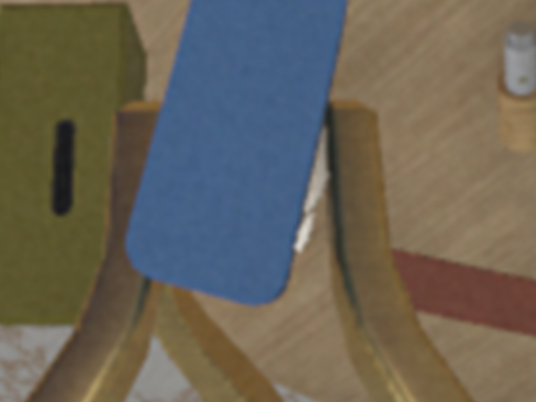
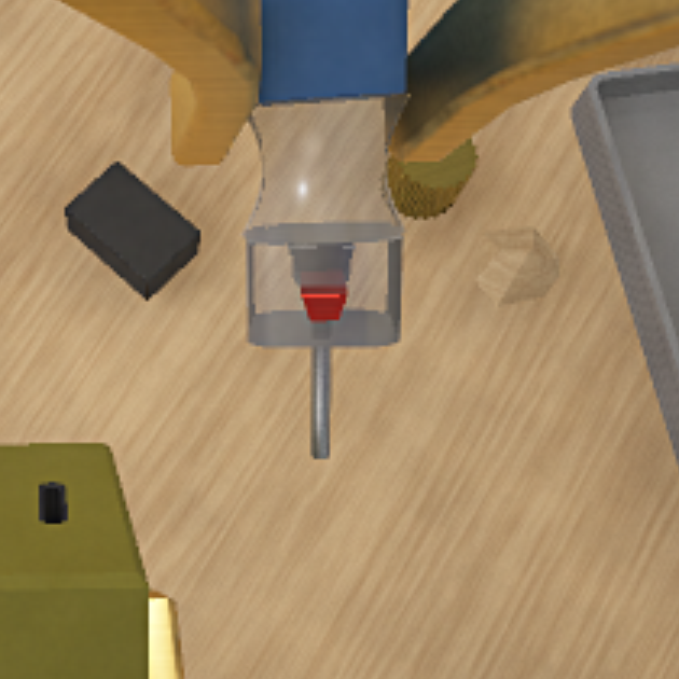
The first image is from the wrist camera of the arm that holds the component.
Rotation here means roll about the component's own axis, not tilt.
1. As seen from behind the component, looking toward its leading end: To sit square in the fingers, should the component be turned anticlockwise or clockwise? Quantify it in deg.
15 deg anticlockwise

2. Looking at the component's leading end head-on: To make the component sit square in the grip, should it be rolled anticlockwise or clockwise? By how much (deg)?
15 deg clockwise

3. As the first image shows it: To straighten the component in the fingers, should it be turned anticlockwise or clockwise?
anticlockwise

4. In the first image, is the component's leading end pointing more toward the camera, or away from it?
away
